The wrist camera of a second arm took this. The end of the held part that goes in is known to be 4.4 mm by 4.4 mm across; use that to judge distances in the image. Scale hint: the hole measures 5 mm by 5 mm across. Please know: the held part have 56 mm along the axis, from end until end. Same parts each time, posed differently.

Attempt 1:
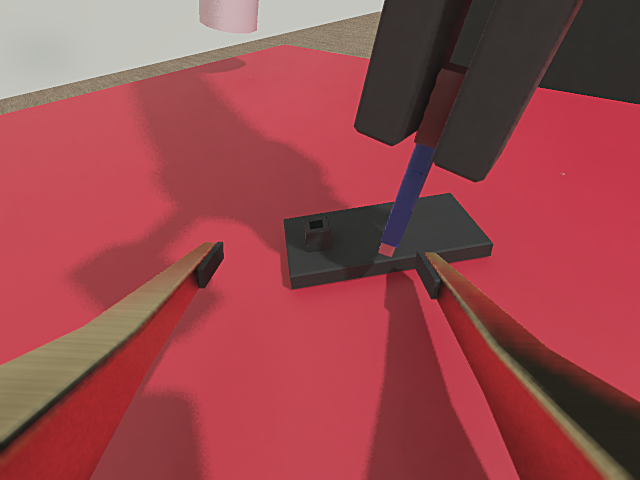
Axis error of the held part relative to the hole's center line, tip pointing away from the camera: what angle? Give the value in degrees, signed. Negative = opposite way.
1

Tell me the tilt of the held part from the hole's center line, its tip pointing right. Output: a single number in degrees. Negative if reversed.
-16
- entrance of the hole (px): x=316, y=224
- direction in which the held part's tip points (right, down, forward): [-0.17, 0.77, 0.62]

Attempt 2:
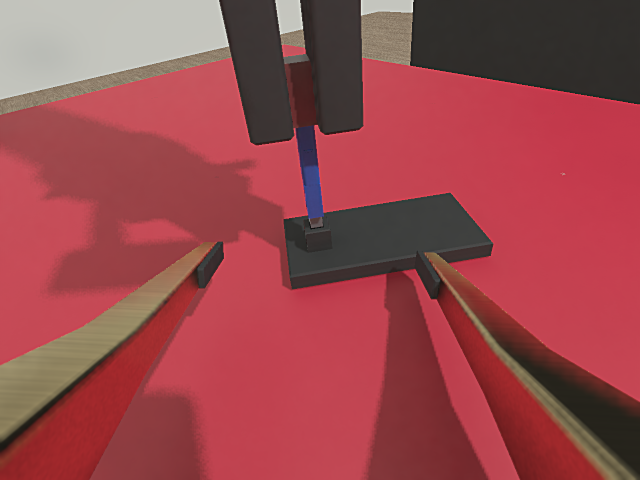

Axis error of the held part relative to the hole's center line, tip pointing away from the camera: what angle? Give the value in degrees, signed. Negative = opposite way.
0

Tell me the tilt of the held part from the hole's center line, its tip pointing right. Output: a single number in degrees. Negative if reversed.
0
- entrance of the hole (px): x=316, y=224
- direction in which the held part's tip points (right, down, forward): [0.10, 0.79, 0.61]

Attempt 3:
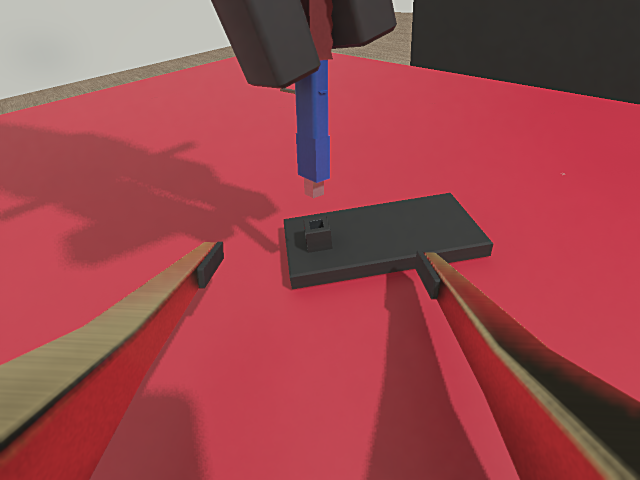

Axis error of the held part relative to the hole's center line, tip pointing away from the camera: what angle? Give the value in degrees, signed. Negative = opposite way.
-7

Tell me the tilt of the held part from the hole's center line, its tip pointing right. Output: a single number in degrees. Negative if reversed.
-5
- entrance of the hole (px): x=316, y=224
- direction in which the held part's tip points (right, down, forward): [0.02, 0.87, 0.50]

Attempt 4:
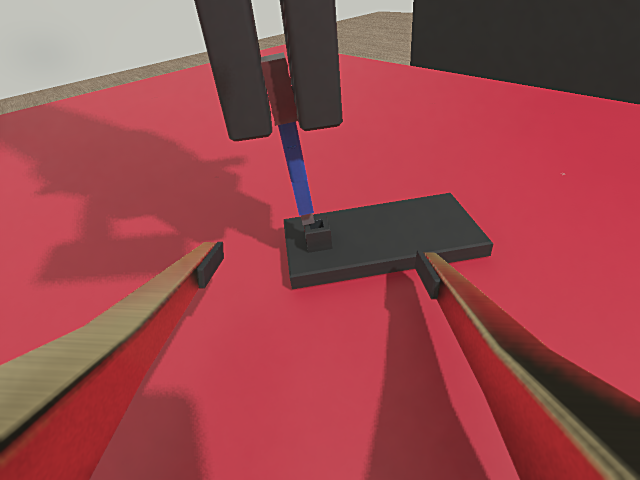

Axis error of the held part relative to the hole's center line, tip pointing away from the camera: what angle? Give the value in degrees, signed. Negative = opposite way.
-2

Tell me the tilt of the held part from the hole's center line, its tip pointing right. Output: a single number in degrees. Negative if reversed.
4
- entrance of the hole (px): x=316, y=224
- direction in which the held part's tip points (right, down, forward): [0.16, 0.80, 0.58]

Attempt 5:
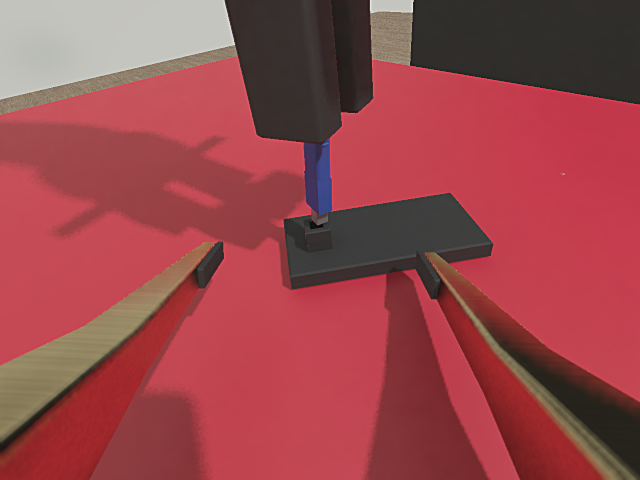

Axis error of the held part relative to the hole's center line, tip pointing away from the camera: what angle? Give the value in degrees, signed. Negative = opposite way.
0

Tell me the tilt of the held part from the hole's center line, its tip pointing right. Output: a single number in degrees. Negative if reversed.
-3
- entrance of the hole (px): x=316, y=224
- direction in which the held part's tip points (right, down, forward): [0.04, 0.80, 0.60]

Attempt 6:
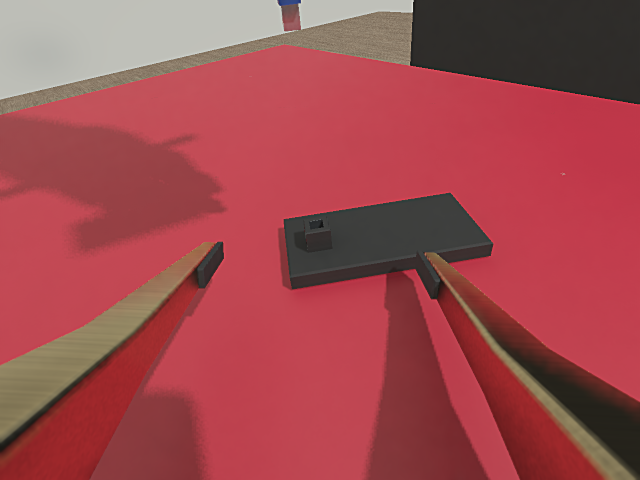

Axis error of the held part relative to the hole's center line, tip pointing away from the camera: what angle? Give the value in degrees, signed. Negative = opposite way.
0

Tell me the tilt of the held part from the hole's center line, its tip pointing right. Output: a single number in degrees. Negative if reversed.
0
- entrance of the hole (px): x=316, y=224
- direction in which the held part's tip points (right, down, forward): [0.09, 0.79, 0.60]

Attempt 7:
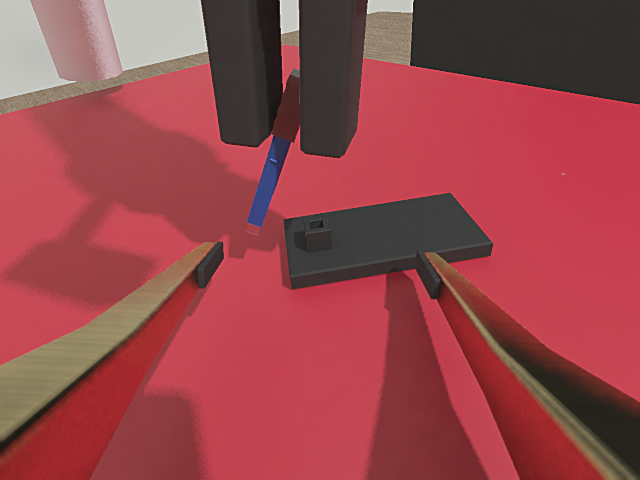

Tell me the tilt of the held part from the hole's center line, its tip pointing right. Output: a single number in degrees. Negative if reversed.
-26
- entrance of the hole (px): x=316, y=224
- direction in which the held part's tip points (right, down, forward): [-0.35, 0.76, 0.55]

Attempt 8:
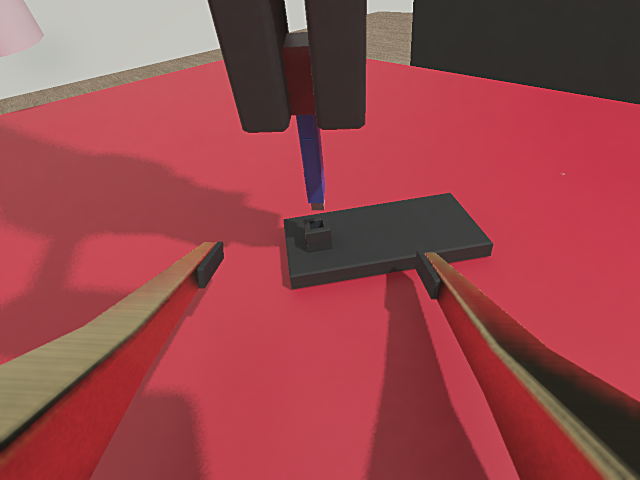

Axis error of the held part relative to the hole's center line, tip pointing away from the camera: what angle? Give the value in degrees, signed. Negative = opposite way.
10
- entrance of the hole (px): x=316, y=224
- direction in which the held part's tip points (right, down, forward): [0.09, 0.67, 0.74]
